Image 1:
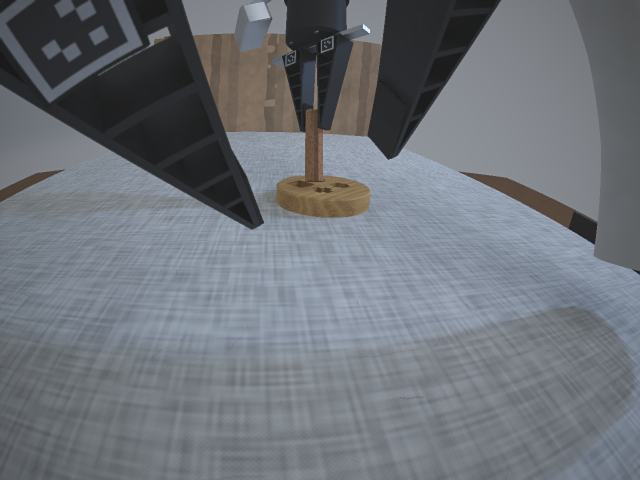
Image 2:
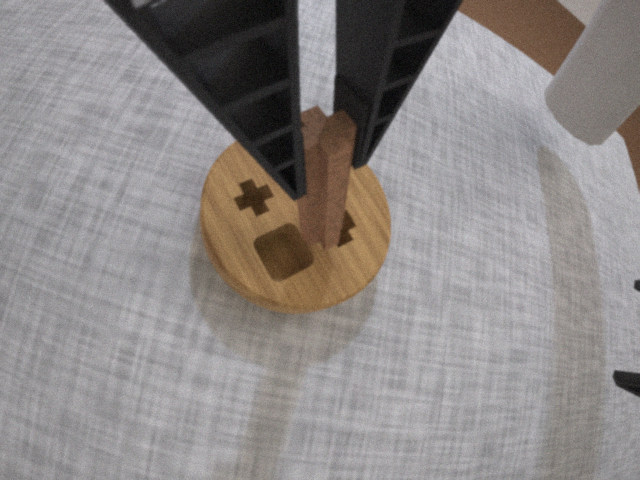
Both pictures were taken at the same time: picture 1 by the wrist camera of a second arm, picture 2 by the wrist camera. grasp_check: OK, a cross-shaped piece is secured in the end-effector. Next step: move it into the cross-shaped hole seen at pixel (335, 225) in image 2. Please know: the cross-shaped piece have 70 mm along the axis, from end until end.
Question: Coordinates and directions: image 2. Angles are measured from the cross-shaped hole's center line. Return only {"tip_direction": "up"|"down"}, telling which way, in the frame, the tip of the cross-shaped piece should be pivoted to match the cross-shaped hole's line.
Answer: {"tip_direction": "up"}

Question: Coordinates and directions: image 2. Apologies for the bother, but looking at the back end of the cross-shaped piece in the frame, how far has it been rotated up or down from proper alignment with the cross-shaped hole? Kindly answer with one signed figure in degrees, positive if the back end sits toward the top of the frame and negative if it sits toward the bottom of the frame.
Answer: +3°

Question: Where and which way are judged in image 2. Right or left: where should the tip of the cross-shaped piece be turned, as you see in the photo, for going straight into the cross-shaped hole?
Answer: left

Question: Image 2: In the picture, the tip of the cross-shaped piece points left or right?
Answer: right

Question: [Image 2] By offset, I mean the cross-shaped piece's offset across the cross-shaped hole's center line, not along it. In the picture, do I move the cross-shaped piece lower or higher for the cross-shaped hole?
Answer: Move it higher in the picture.

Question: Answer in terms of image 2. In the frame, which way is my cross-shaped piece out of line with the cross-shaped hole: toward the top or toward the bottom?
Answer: bottom

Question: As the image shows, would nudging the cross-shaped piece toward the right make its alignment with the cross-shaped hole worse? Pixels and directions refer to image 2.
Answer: No

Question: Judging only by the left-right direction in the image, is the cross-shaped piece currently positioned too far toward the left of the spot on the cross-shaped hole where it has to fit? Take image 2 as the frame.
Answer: Yes
